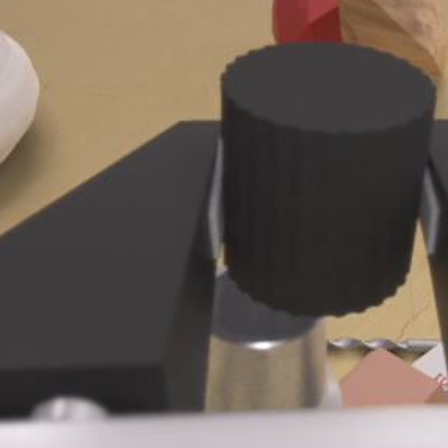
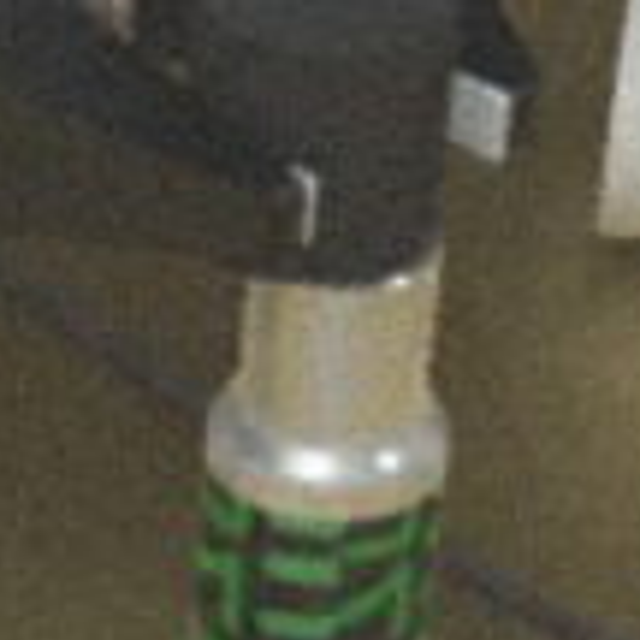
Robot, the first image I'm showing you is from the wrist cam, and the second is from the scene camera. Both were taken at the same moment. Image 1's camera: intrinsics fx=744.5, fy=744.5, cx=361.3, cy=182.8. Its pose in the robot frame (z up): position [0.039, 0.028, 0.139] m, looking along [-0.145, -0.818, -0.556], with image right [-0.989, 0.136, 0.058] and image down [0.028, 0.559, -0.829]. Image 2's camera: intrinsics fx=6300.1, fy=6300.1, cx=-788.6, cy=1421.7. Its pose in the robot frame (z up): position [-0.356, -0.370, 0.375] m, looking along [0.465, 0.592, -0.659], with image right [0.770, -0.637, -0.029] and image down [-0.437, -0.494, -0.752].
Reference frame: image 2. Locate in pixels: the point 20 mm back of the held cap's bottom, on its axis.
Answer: (325, 20)
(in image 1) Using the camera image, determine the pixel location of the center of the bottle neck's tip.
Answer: (261, 296)
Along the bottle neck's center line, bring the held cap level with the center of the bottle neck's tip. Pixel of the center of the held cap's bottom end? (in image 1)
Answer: (316, 288)
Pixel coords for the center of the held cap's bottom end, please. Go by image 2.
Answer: (307, 215)
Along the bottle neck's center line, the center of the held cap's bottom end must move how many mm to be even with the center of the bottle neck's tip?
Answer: 5.6 mm
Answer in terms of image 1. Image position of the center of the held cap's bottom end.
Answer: (317, 254)
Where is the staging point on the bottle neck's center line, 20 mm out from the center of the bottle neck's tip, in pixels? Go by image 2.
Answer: (367, 42)
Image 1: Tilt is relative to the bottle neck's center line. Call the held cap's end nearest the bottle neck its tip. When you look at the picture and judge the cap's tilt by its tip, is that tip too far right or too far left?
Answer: The tip is too far left.
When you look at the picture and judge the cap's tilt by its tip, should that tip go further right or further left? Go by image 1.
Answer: The tip should go further right.
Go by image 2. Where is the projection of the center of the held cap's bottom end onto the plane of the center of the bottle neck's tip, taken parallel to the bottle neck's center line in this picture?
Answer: (301, 270)
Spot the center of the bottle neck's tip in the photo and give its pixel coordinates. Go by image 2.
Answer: (347, 239)
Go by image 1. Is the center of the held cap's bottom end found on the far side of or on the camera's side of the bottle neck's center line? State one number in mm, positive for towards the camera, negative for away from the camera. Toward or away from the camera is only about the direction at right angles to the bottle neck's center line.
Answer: -1.4
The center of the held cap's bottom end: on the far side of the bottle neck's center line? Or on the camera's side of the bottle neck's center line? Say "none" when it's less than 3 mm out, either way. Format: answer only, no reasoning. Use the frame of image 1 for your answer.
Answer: none
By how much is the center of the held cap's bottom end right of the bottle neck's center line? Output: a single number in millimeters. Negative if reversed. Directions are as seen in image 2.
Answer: -3.8
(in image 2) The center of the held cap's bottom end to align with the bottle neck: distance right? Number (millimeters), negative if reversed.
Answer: +3.8
